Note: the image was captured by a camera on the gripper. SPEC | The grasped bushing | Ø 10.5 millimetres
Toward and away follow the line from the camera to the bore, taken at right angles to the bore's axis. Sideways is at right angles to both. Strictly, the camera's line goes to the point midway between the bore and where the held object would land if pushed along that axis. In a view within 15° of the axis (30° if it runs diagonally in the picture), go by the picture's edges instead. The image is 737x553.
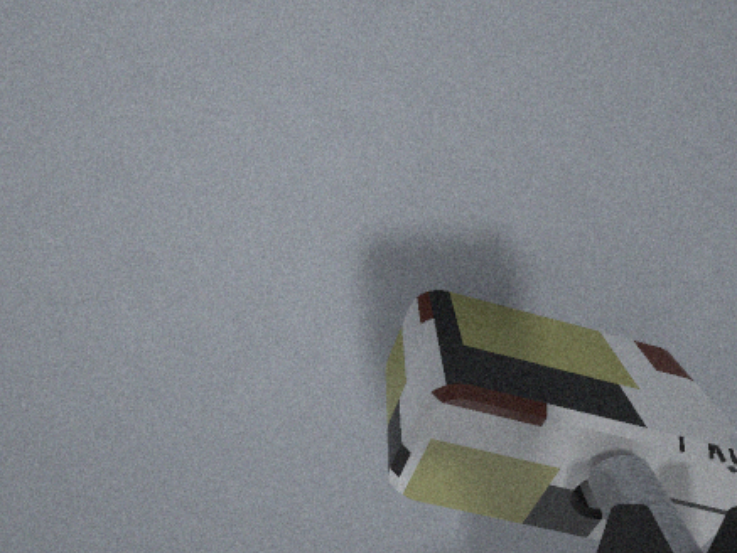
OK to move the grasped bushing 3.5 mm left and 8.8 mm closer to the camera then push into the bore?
Not yet. That move goes the wrong way. Move the grasped bushing 3.5 mm left and 8.8 mm farther from the camera. Then slide it straight in.
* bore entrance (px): (607, 496)
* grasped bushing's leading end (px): (619, 475)
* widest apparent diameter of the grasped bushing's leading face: 64 px
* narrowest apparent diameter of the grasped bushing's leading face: 39 px
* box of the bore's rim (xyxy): [577, 477, 636, 515]
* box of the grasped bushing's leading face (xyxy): [588, 455, 650, 495]
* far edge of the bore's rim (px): (615, 513)
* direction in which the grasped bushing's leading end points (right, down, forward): [0.00, -0.41, 0.91]
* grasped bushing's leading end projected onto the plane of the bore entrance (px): (611, 461)
